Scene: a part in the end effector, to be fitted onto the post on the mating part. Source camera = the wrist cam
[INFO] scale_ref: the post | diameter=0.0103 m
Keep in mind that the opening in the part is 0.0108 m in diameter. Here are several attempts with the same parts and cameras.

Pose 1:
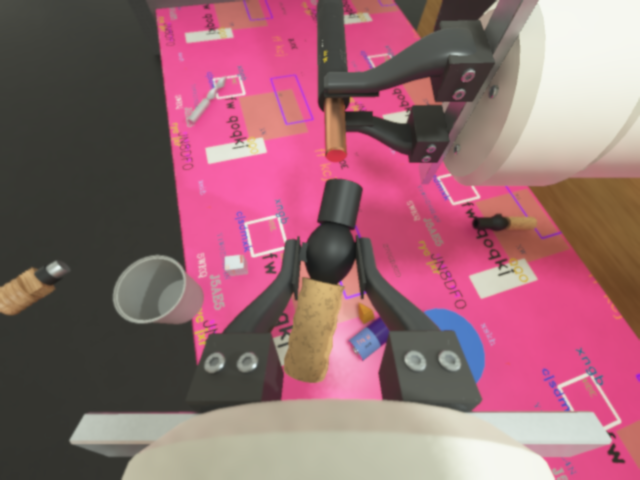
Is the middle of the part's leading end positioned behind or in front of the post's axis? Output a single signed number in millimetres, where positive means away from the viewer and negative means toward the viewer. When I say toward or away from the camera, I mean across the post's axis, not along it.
2.4
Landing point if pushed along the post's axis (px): [342, 159]
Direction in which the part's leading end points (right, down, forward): [0.21, -0.97, 0.10]

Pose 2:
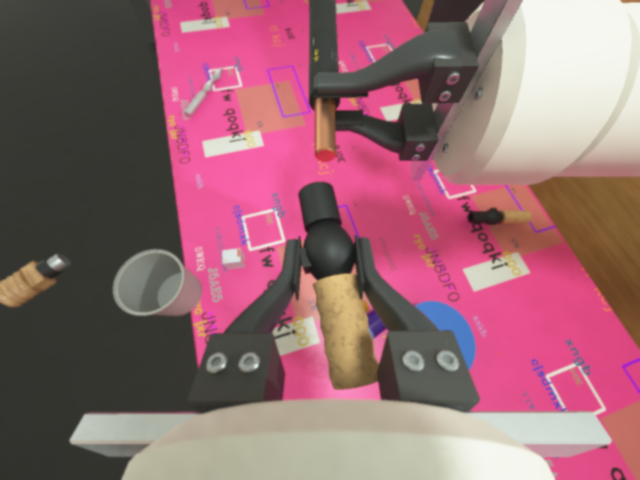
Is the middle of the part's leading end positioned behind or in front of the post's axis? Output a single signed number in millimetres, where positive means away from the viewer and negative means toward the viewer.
6.1
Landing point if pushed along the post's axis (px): [315, 164]
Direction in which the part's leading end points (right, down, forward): [-0.19, -0.91, 0.36]

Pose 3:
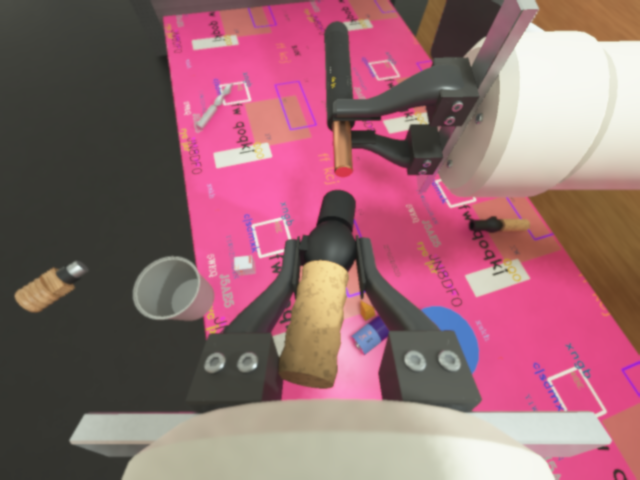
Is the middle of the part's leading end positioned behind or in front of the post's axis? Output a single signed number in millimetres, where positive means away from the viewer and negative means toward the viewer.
-0.5
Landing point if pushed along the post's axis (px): [337, 172]
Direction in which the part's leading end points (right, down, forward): [0.17, -0.75, 0.64]

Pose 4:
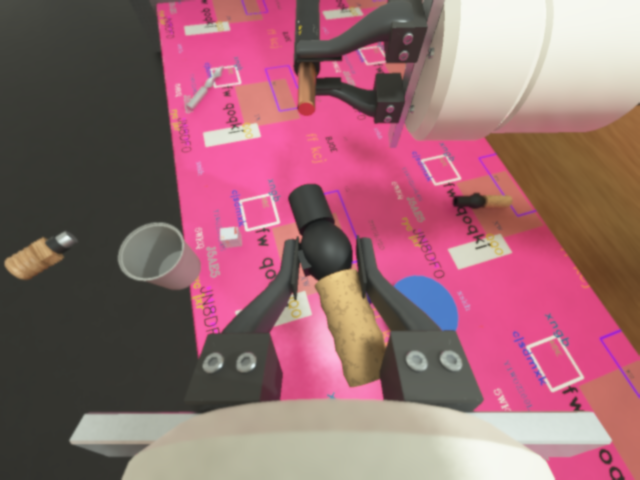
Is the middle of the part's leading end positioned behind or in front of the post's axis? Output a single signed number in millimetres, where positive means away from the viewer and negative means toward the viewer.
-0.1
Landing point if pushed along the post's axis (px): [306, 109]
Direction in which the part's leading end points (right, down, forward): [-0.31, -0.87, 0.39]

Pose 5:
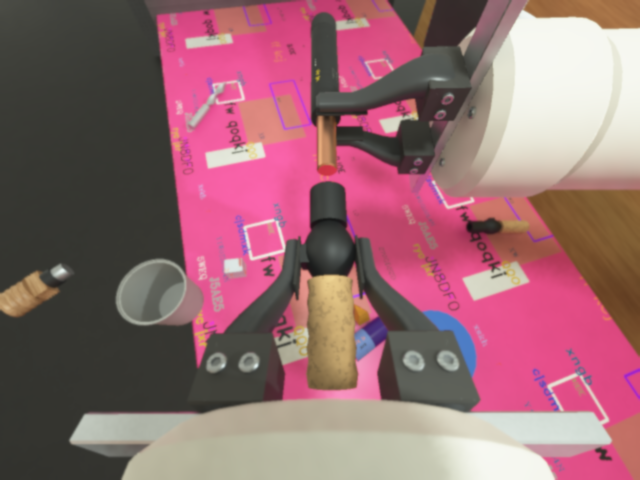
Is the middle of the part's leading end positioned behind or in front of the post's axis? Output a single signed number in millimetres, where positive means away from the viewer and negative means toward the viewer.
0.0
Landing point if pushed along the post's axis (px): [327, 170]
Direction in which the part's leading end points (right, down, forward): [-0.01, -0.92, 0.38]

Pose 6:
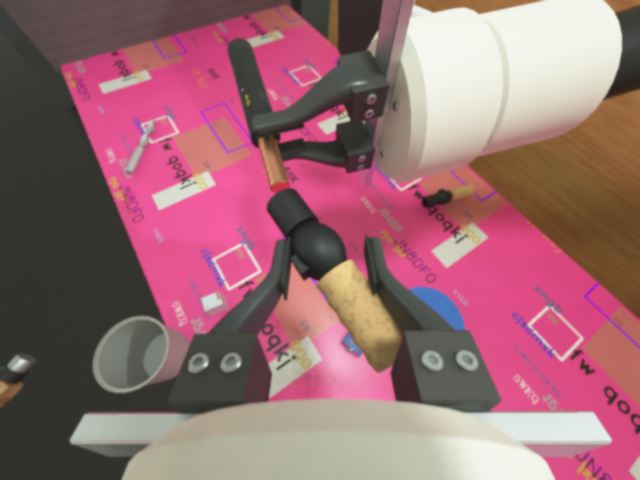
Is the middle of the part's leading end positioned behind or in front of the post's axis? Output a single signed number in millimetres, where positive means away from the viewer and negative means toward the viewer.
-4.8
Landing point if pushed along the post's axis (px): [276, 182]
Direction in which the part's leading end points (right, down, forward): [-0.56, -0.75, 0.36]

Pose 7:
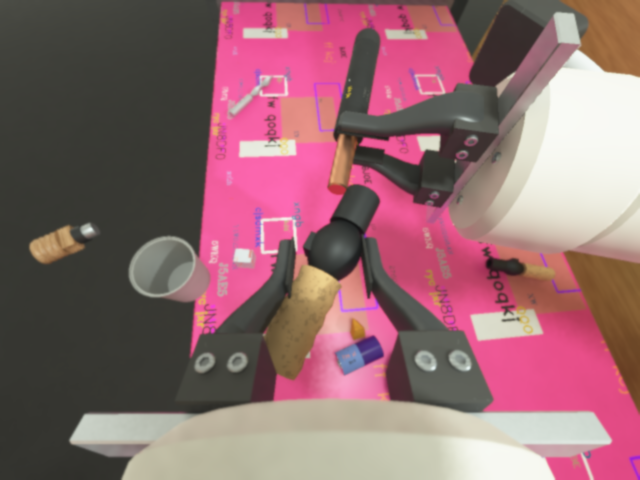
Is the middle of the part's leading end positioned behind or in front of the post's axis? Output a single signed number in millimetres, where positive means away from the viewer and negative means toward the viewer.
-3.4
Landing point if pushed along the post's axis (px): [364, 190]
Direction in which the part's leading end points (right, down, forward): [0.46, -0.82, 0.33]

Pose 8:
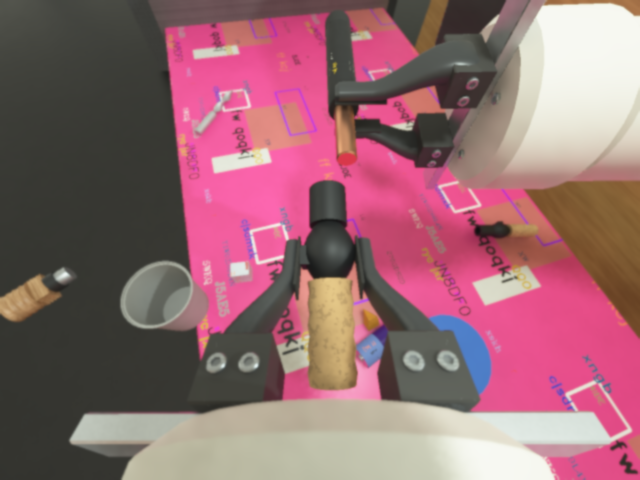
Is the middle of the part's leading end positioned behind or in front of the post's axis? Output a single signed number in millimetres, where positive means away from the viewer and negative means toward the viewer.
2.3
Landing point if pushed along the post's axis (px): [326, 164]
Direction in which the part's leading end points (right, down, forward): [-0.02, -0.95, 0.31]
